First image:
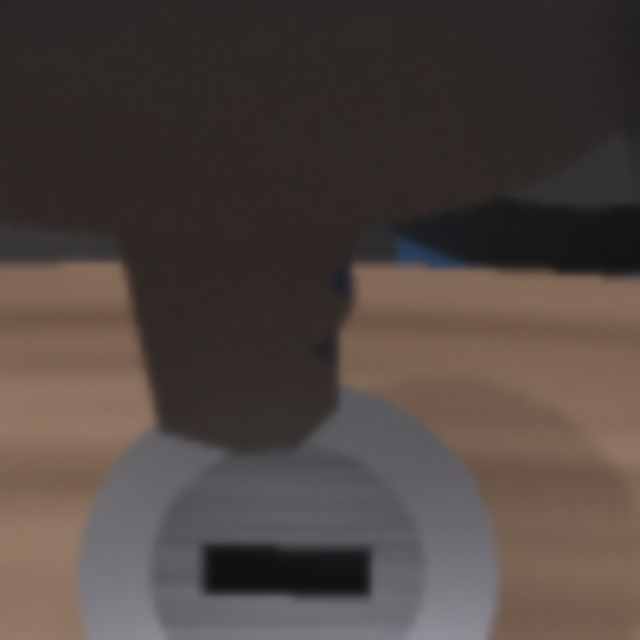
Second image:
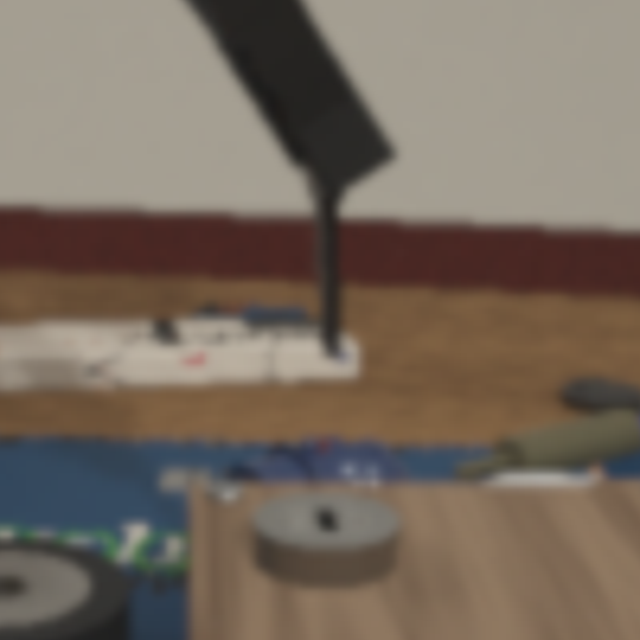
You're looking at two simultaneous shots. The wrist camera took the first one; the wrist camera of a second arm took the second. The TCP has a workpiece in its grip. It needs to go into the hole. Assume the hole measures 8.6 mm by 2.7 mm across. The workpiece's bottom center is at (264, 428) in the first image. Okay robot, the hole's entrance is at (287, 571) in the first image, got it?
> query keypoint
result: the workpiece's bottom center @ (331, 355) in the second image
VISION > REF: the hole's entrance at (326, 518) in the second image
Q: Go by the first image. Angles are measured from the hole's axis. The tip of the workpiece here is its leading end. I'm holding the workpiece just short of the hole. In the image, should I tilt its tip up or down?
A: Up

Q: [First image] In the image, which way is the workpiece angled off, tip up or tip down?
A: Tip down

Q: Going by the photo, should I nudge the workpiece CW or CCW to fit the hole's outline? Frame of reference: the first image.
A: Nudge it 4° CW.

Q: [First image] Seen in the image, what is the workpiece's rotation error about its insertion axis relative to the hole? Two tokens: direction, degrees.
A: anticlockwise 4

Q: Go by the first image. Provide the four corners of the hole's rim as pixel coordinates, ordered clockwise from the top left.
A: (203, 544), (372, 548), (371, 599), (201, 595)

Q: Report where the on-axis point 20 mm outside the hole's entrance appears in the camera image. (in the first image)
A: (269, 465)

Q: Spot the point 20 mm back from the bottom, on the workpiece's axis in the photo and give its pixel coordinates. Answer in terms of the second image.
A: (325, 215)

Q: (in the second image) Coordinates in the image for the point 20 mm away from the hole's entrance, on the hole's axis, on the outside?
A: (331, 388)

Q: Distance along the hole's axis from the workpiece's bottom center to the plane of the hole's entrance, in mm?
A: 24.9 mm

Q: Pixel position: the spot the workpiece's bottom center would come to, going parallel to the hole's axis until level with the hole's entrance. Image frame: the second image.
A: (325, 518)

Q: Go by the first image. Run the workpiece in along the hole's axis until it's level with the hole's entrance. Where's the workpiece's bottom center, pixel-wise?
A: (287, 568)
